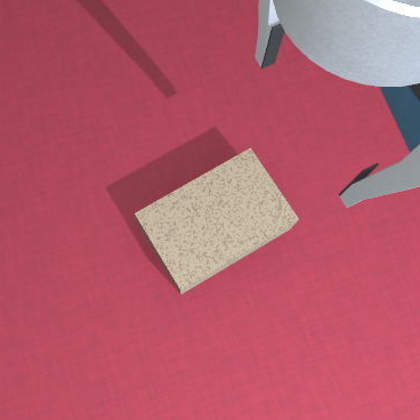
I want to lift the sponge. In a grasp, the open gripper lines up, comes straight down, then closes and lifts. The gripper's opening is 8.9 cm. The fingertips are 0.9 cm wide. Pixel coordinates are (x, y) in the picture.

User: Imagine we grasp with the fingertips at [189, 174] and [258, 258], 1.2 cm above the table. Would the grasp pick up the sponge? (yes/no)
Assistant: yes
